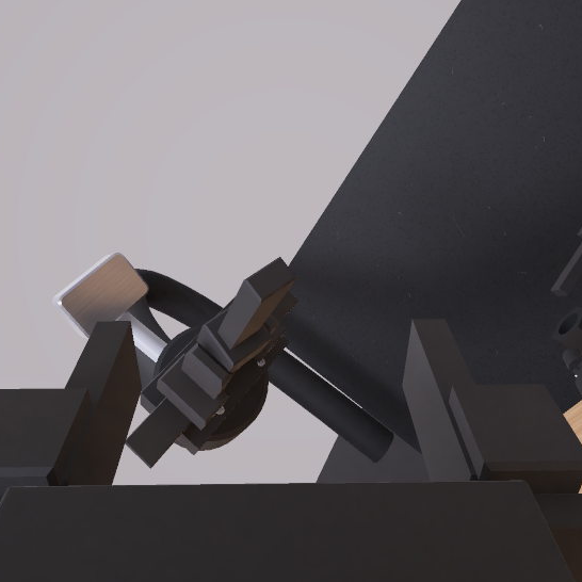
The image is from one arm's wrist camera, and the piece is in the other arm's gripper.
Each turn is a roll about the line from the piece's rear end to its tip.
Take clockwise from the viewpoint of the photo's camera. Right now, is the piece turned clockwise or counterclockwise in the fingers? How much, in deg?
Clockwise, 12 degrees
